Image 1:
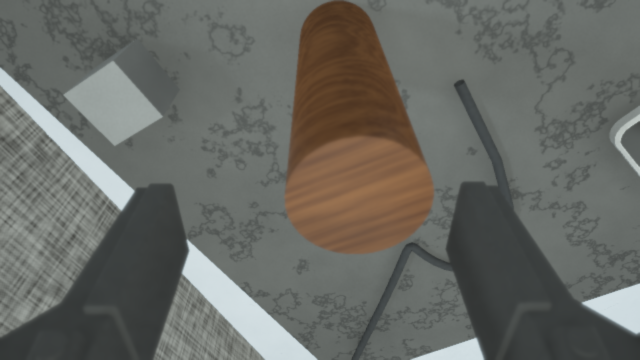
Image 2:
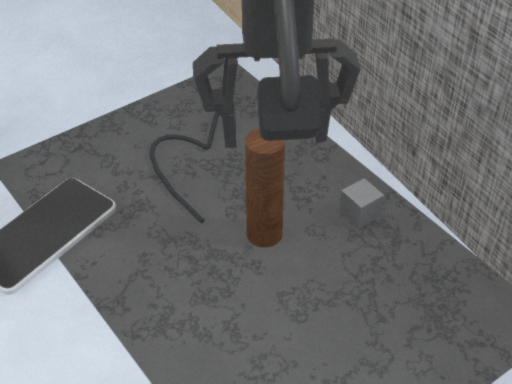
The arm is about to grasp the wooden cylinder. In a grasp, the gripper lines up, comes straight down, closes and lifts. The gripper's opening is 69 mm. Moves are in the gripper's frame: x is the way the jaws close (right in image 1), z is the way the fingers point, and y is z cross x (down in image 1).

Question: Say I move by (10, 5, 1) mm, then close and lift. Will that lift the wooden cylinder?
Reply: Yes.

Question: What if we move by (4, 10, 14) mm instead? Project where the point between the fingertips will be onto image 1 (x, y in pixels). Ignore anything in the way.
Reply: (329, 213)

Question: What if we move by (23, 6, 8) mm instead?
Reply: (401, 215)

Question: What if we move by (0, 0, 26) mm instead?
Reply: (317, 163)

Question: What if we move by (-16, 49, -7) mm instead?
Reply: (266, 355)

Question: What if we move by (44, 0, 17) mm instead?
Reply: (470, 179)

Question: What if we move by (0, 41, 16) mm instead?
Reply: (317, 279)

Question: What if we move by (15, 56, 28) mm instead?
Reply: (355, 280)
